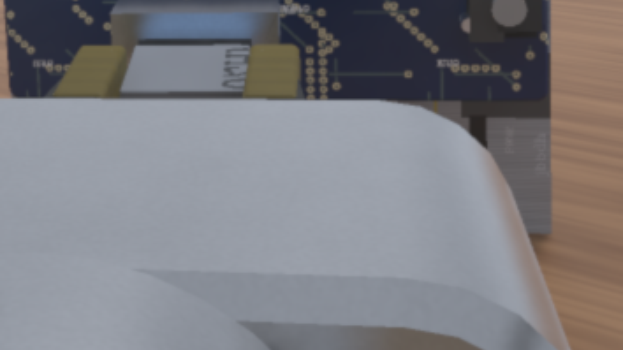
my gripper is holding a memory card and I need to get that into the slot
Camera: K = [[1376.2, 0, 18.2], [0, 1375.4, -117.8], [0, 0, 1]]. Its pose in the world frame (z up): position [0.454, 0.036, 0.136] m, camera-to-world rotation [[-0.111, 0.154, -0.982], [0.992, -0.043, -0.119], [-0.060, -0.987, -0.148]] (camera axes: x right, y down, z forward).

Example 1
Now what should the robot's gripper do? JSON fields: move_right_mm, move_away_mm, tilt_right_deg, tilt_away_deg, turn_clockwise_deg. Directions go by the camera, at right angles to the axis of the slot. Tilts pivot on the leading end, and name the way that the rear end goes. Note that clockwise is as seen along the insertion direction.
{"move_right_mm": 0.0, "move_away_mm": 0.0, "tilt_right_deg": -2, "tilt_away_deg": 1, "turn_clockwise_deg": 0}
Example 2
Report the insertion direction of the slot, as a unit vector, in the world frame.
[-1.00, 0.09, 0.00]
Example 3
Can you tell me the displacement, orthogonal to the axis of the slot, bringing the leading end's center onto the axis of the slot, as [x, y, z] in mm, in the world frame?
[0.0, 0.0, 0.0]
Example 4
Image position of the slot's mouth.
x=194, y=44
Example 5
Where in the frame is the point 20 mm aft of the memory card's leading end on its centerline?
x=187, y=77
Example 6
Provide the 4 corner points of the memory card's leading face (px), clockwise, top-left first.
x=135, y=45, x=249, y=44, x=249, y=54, x=136, y=55
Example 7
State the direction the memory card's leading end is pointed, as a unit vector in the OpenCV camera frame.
[0.18, -0.16, 0.97]
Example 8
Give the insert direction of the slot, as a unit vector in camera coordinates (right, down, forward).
[0.20, -0.16, 0.97]
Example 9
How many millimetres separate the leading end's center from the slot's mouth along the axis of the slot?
4 mm
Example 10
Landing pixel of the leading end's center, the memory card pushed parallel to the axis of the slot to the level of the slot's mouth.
x=194, y=44
